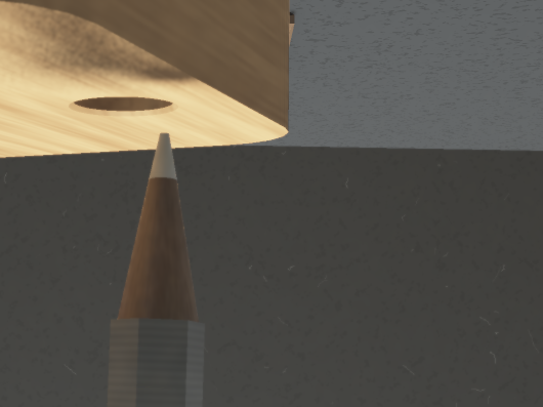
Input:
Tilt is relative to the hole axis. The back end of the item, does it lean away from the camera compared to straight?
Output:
No
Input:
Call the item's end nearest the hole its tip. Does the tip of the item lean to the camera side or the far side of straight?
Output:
It leans to the far side, by 5°.
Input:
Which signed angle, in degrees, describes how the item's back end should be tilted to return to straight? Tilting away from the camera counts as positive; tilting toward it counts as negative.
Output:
+5°
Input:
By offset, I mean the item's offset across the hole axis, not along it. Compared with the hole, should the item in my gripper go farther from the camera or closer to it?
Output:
It should go farther from the camera.
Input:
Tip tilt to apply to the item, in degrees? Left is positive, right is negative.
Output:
+2°
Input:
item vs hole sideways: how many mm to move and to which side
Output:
4.1 mm, left
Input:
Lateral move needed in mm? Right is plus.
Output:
-4.1 mm
